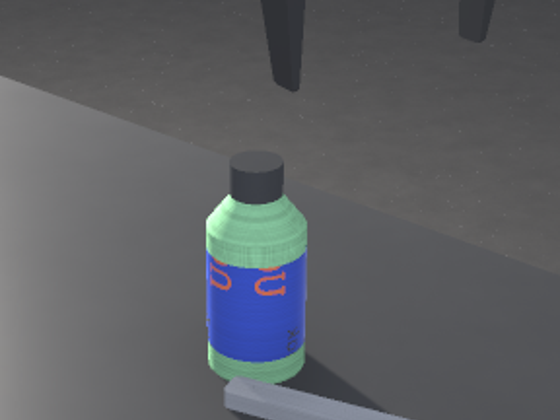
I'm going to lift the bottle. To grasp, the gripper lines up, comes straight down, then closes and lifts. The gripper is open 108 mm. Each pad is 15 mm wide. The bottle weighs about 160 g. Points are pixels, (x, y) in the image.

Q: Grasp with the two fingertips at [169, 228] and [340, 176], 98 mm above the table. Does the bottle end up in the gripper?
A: Yes
